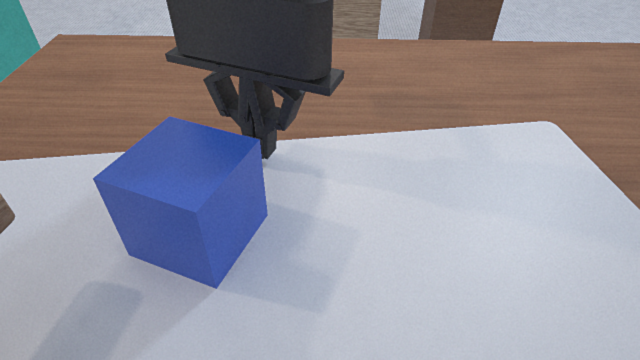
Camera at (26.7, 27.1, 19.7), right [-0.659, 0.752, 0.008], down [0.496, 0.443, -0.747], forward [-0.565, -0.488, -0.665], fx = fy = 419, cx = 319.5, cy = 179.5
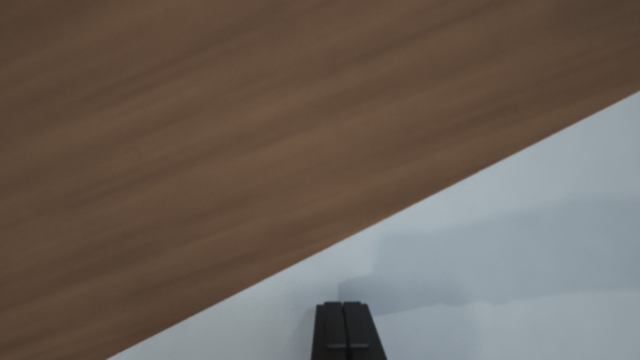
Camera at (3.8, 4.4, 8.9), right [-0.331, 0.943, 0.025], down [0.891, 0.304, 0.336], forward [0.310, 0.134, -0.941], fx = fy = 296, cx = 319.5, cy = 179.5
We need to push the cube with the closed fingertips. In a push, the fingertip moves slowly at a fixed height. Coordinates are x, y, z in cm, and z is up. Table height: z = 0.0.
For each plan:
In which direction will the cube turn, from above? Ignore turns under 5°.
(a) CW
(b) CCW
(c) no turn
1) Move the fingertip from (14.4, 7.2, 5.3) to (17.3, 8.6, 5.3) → b
